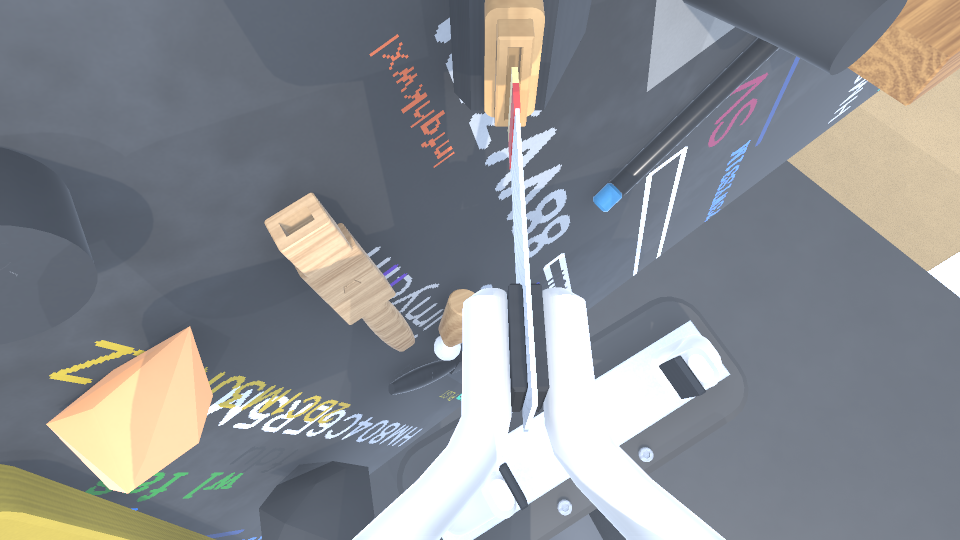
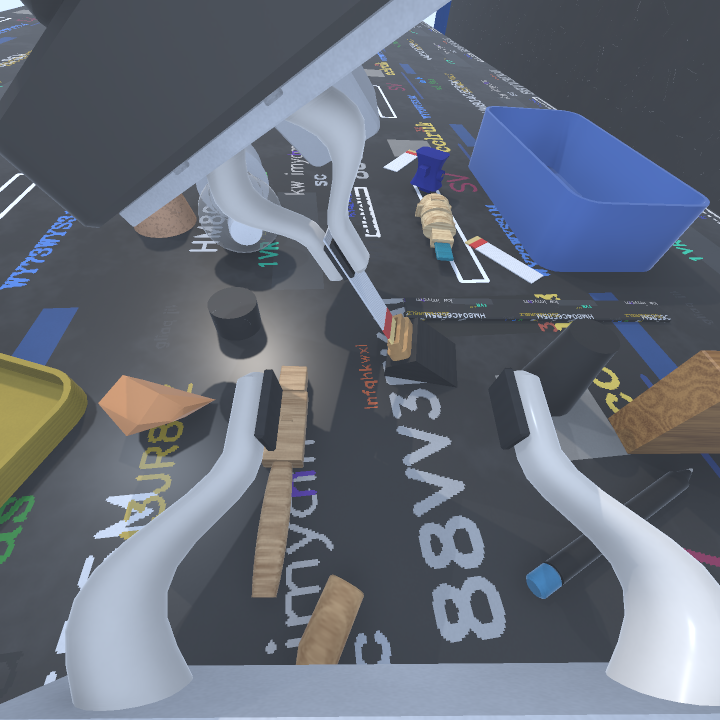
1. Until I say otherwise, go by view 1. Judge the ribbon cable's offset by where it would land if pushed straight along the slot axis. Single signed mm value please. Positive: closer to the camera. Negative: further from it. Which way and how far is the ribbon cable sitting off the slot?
-3.0
